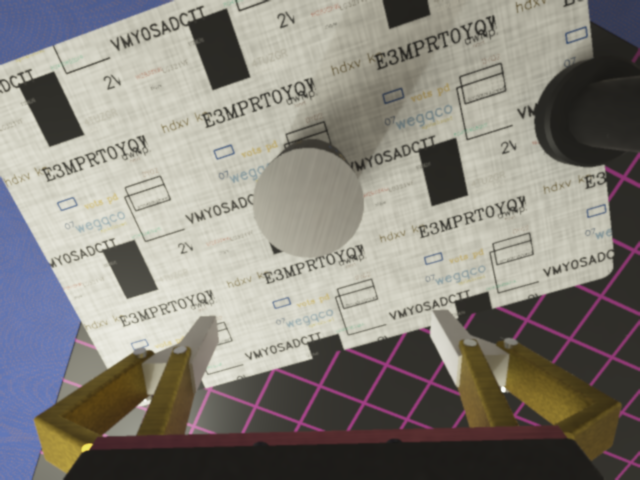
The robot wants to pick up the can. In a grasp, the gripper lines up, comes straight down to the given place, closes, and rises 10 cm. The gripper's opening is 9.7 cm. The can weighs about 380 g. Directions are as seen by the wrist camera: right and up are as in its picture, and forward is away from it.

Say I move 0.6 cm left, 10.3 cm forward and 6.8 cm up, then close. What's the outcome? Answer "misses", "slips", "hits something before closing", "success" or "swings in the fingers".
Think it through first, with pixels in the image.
Open fingertips: [245, 200] and [381, 197]
Their height above the table: 8.9 cm
Way in: clear.
The fingers overlap it by 2.1 cm from their tips.
Width at the pads: 7.3 cm
Once gripped, the pads press on it head-on.
Weight: about 380 g
Center of mass: [310, 190], 0.0 cm horizontally from the middle of where it's gripped
The pads can hold that.
Answer: success
